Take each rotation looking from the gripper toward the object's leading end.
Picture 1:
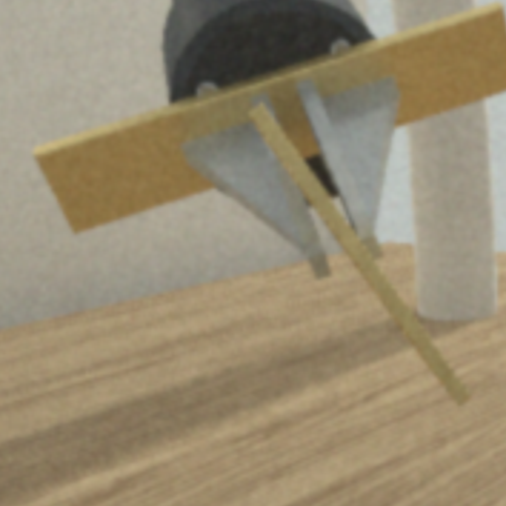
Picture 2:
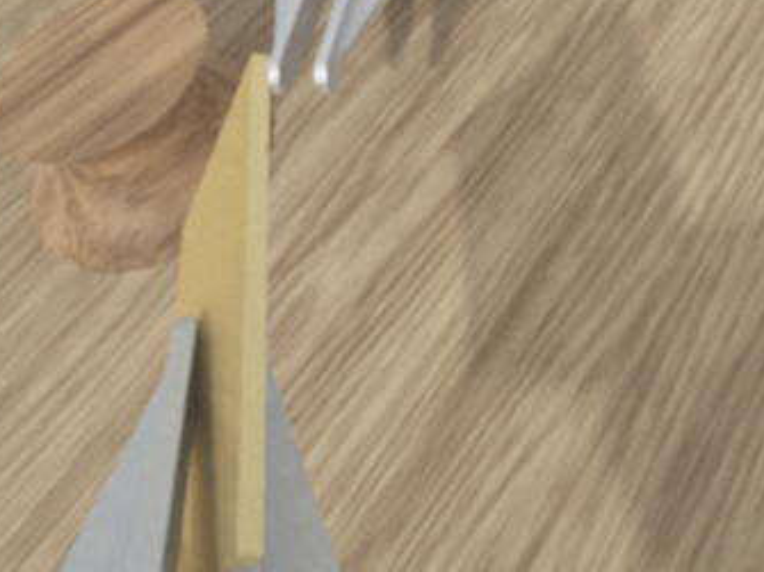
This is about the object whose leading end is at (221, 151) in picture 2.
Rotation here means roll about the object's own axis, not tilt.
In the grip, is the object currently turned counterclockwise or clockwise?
Clockwise
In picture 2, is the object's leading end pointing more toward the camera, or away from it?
Away
